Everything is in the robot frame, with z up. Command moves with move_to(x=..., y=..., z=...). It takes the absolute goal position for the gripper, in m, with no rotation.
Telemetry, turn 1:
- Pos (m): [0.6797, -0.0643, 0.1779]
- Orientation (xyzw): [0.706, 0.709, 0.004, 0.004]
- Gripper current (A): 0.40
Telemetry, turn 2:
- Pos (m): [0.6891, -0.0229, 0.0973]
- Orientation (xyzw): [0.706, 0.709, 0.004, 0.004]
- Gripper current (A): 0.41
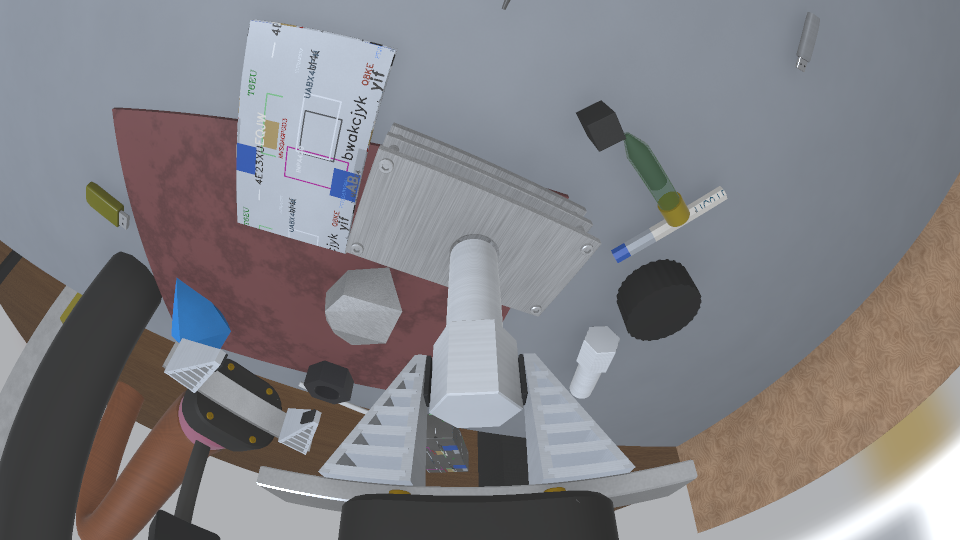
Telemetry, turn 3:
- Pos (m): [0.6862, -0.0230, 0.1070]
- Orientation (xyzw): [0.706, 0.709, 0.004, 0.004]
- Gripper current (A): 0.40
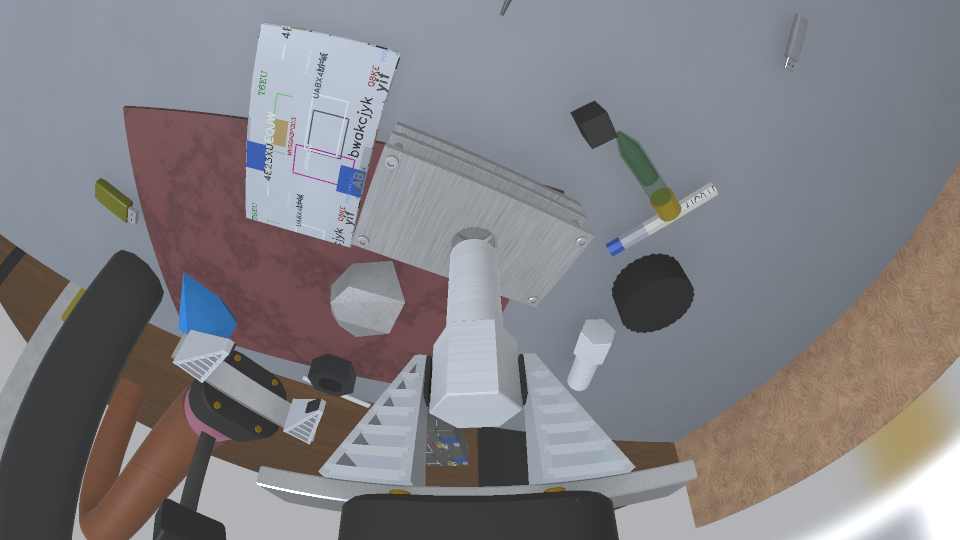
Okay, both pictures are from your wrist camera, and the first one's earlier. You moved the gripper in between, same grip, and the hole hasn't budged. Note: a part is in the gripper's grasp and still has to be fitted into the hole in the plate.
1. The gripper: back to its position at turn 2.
move_to(x=0.6891, y=-0.0229, z=0.0973)
